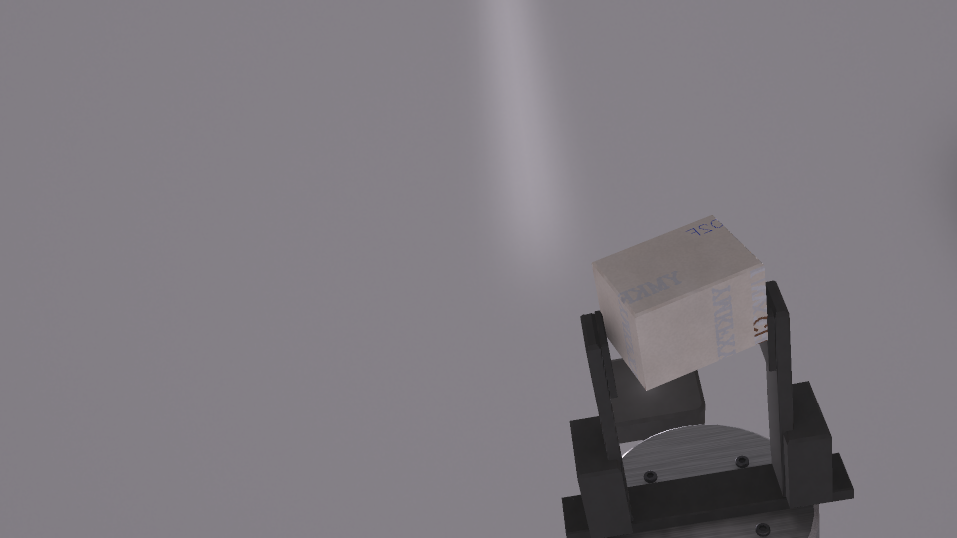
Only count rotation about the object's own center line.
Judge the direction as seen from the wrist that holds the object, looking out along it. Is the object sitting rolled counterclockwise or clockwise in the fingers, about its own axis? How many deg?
clockwise, 18°
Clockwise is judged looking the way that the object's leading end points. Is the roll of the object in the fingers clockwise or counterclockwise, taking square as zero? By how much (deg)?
clockwise, 18°
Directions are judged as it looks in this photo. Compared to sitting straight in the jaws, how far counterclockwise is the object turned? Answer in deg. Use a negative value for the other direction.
18
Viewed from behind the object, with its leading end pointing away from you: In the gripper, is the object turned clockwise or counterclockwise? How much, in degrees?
clockwise, 18°
